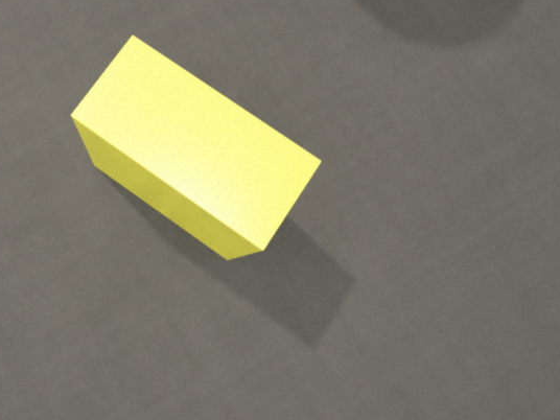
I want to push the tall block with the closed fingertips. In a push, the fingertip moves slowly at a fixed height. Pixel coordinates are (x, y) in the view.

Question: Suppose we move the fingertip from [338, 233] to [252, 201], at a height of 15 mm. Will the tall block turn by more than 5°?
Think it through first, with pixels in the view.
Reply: In the view, it goes mostly left.
The center of mass is at [186, 163]. Projected to the push's height, it's at [183, 173].
The push's line passes through the center of mass.
Pushing left, through the center of mass, slides it with almost no turn.
Answer: No
